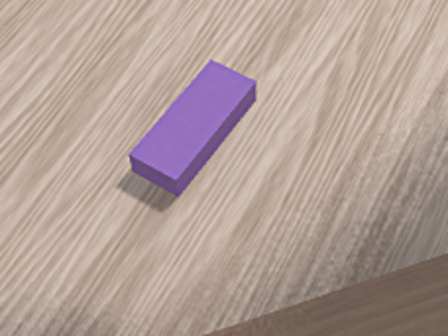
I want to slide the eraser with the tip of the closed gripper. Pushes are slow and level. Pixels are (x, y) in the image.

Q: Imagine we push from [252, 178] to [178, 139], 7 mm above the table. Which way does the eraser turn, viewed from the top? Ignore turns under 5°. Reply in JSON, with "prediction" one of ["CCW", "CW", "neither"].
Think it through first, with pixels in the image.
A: In the image, it goes mostly left.
The center of mass is at [195, 125].
The push's line passes below the center of mass.
Pushing left, below the center of mass, turns it clockwise.
Answer: {"prediction": "CW"}
